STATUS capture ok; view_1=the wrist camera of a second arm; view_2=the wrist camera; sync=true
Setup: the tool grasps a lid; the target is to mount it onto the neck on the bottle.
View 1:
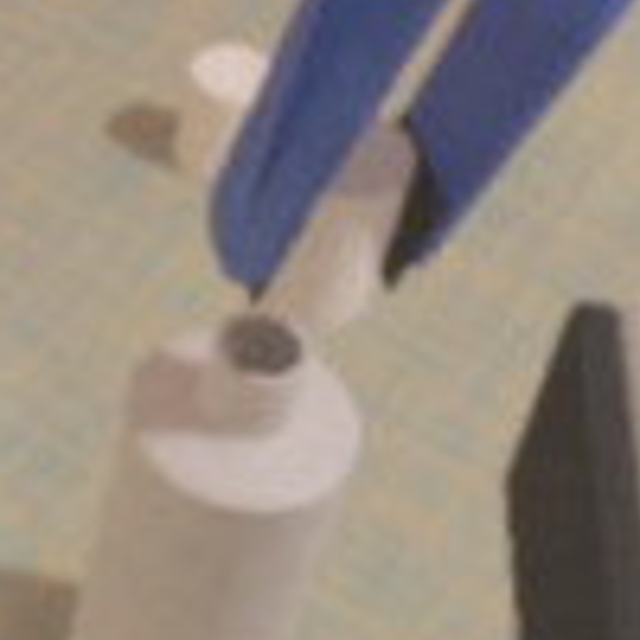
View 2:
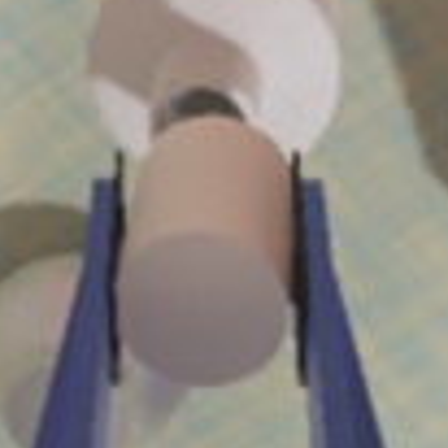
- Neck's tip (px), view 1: (263, 345)
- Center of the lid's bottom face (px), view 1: (301, 278)
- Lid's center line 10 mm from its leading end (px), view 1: (320, 218)
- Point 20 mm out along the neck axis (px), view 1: (298, 229)
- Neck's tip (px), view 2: (202, 129)
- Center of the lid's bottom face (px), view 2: (216, 184)
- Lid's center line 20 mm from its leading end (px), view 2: (200, 304)
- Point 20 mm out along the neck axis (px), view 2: (186, 233)
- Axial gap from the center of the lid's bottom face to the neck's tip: 1.13 cm
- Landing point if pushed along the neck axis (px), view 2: (224, 129)
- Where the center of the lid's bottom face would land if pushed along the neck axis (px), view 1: (281, 342)
